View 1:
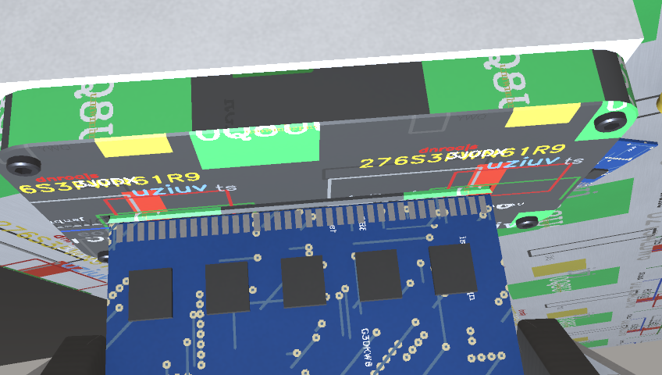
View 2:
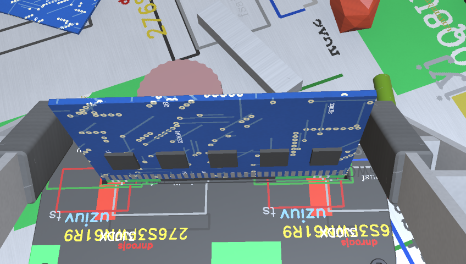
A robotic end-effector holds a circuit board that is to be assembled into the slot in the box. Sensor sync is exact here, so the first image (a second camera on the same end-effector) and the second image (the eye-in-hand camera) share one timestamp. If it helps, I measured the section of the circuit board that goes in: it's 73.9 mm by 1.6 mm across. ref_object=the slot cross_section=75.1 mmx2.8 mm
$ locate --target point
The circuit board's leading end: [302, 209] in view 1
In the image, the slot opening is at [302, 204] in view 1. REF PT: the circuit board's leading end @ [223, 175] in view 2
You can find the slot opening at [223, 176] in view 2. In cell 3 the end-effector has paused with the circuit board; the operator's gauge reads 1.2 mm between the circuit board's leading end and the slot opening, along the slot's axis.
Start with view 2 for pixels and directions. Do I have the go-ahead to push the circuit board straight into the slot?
Yes. It's lined up and straight, so slide it straight in.
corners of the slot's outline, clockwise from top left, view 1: [108, 216], [491, 186], [488, 191], [112, 221]
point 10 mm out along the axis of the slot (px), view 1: [306, 253]
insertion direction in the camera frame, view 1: [-0.09, -0.92, 0.37]
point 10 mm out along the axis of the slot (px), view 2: [220, 163]
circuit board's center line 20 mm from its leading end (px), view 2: [218, 146]
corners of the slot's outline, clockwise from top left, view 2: [103, 175], [345, 169], [346, 178], [102, 183]
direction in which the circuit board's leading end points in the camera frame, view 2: [0.05, 0.47, 0.88]
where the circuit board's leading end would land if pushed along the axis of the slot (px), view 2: [223, 176]
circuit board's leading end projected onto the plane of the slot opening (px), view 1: [302, 204]
